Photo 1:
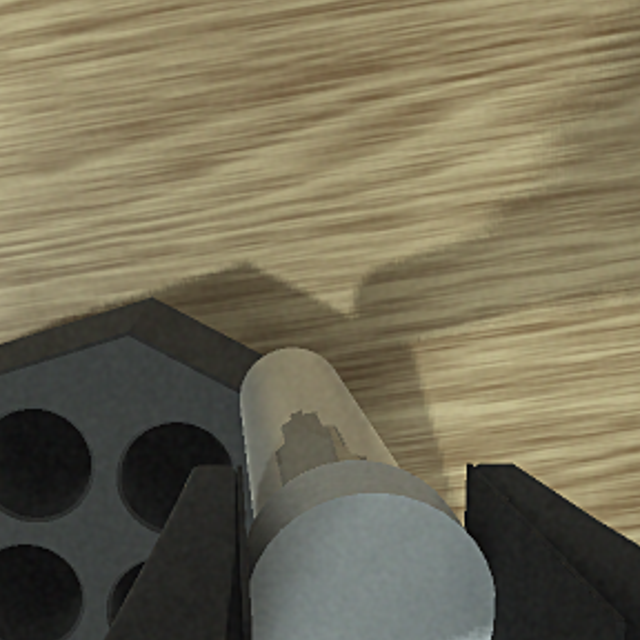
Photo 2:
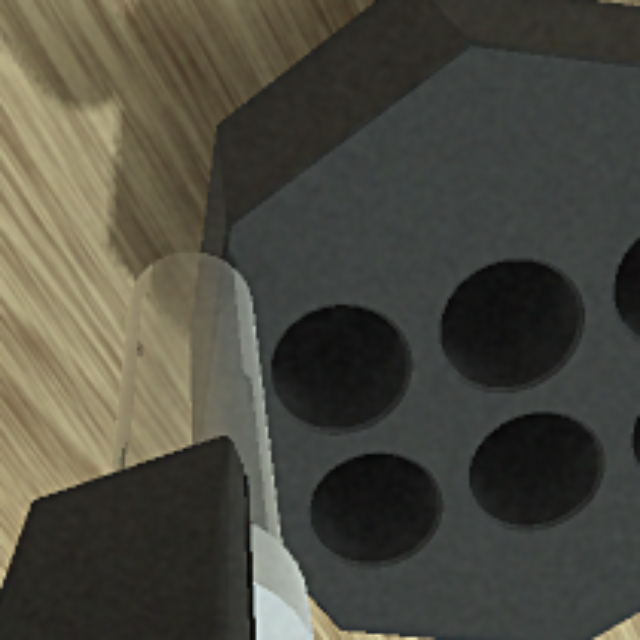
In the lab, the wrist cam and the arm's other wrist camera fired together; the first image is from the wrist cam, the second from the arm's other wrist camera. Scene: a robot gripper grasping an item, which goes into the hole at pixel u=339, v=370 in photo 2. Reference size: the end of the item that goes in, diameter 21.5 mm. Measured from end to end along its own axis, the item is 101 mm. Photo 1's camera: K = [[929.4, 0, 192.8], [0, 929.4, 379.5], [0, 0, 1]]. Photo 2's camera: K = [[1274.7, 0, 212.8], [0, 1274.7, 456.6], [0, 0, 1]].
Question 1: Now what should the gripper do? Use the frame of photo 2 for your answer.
Shift the item 25 mm to the right and 20 mm away from the viewer. Then guide it straight in.
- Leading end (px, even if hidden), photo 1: (291, 397)
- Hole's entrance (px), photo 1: (177, 478)
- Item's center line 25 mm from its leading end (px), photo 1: (302, 427)
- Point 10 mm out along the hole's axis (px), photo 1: (174, 493)
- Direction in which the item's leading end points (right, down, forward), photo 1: [0.02, -0.20, 0.98]
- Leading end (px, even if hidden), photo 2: (190, 308)
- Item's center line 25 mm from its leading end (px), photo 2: (191, 368)
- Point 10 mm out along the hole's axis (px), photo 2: (345, 395)
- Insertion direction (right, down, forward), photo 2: [-0.02, -0.49, 0.87]
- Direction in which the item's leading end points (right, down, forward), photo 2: [-0.02, -0.48, 0.88]
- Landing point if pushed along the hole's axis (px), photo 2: (190, 292)
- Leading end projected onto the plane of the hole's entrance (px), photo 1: (288, 390)

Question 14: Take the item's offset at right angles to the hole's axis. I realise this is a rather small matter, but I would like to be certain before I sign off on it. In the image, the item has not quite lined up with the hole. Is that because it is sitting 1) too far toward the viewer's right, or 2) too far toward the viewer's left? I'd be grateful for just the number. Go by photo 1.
1
